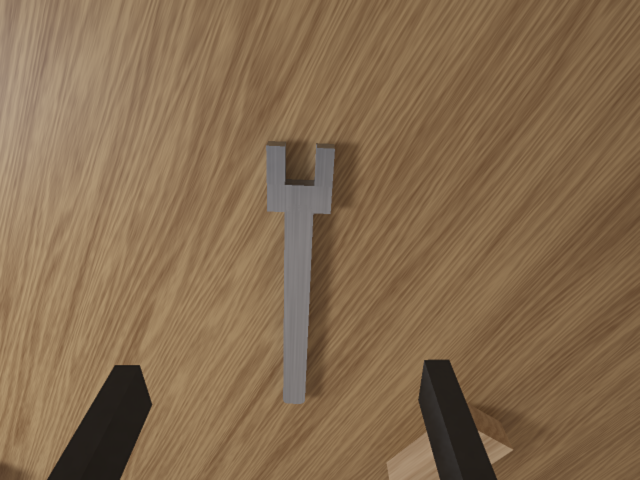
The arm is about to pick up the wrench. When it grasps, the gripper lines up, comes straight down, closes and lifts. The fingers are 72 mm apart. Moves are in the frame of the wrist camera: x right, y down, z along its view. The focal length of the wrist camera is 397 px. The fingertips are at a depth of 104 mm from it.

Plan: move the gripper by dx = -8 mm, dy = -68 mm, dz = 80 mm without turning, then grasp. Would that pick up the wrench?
No.

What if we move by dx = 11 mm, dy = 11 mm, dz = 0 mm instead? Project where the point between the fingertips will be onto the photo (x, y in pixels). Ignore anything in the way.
(327, 422)

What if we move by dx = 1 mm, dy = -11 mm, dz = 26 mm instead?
(293, 319)

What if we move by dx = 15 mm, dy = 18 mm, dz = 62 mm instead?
(332, 373)

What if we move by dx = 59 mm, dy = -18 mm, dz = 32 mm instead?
(462, 294)
